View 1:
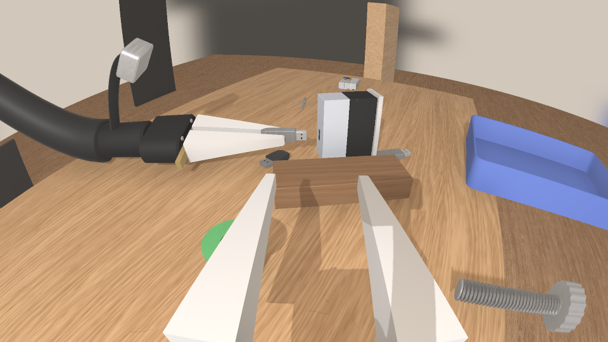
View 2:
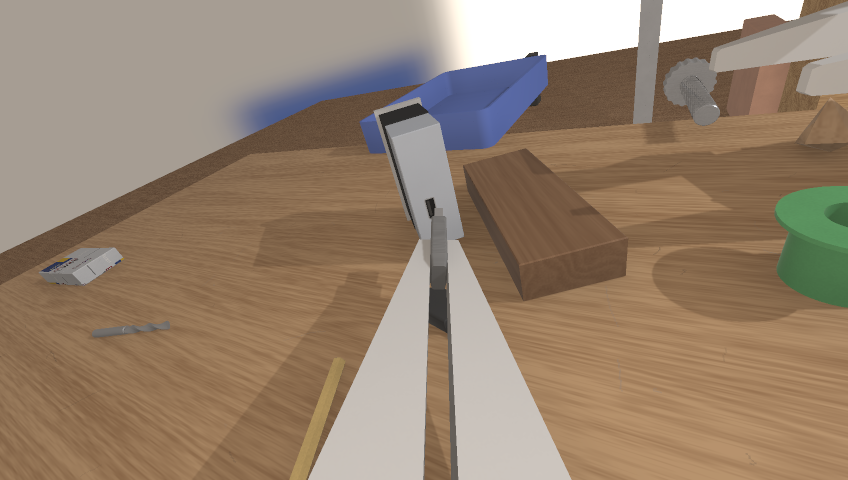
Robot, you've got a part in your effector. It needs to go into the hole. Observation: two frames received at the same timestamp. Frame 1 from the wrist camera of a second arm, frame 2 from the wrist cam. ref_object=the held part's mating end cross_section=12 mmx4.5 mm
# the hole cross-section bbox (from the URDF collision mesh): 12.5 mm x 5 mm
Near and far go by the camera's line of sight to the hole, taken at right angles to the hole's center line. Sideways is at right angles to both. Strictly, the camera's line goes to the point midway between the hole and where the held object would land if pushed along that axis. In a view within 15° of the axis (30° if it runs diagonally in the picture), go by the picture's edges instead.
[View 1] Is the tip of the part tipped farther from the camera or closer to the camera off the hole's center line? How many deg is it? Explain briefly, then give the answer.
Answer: If it were straight, the part would be seen about 78° from end-on
It's seen about 91° from end-on
Its tail end leans 91 - 78 = 13° farther from the camera, so its tip points closer to the camera
Answer: closer, 13 deg
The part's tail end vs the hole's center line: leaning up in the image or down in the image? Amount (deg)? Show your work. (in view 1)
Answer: Tip at (306, 135)
20 mm back along its center line: (288, 135)
If it were straight, that would be at (289, 136)
The difference has a component of 1.9 px up in the image
At about 0.89 px/mm, that's 1.9 / 0.89 = 2.1 mm
Its tail end leans asin(2.1 / 20) = 6° that way, so its tip points down in the image
Answer: up, 6 deg
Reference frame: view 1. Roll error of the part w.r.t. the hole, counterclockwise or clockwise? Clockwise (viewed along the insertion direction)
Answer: clockwise
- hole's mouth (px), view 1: (319, 134)
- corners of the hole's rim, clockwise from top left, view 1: (318, 128), (320, 130), (319, 140), (318, 138)
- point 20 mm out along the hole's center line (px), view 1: (302, 136)
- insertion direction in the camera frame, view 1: [0.97, -0.12, 0.19]
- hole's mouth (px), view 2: (431, 208)
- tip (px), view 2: (438, 217)
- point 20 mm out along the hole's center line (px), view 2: (439, 223)
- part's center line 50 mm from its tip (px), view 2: (438, 276)
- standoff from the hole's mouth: 14.9 mm
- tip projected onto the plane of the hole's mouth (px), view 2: (432, 206)
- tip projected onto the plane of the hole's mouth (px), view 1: (319, 134)
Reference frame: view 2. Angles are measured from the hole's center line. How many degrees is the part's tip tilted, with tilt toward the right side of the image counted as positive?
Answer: 14°
